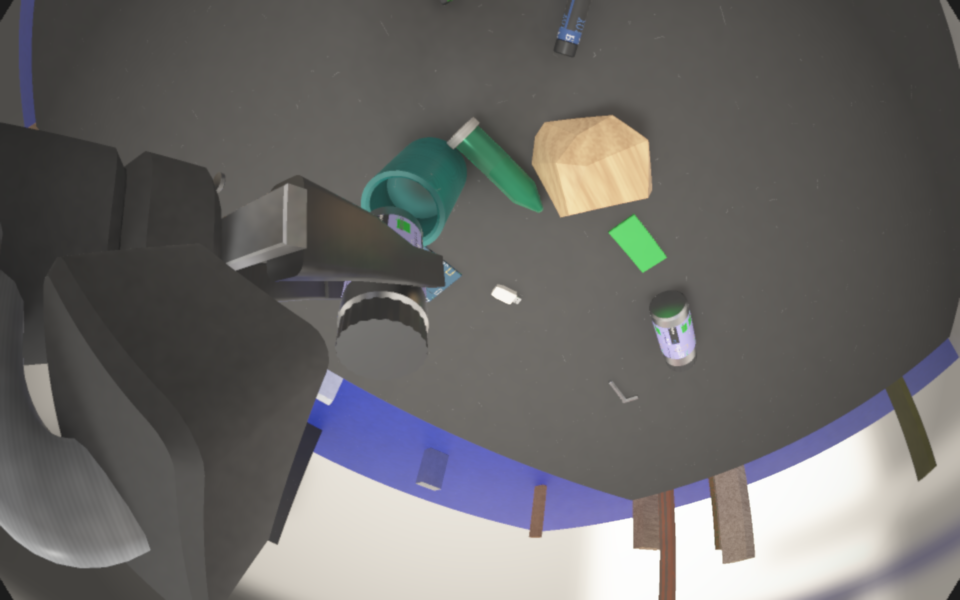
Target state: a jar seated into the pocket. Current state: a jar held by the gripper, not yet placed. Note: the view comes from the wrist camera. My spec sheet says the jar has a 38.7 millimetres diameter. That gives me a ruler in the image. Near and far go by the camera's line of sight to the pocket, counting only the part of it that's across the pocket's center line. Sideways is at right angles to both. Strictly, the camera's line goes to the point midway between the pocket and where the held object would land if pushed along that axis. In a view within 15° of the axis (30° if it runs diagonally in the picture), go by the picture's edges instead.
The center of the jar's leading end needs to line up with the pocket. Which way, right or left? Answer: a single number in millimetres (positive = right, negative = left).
-2.0
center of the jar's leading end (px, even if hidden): (389, 234)
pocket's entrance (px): (401, 212)

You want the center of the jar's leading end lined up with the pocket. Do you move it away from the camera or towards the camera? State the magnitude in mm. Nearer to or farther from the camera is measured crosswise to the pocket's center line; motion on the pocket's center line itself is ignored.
towards, 1.2 mm

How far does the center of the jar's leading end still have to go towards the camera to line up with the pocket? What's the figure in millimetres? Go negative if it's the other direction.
1.2
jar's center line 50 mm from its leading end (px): (385, 288)

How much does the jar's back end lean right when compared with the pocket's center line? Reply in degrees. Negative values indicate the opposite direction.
14

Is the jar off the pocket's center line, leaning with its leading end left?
yes
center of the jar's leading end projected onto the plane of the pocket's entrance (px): (403, 215)

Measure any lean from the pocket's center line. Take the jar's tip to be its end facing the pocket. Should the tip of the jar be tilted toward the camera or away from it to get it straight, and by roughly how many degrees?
Toward the camera, 13°
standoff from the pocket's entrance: 23.4 mm
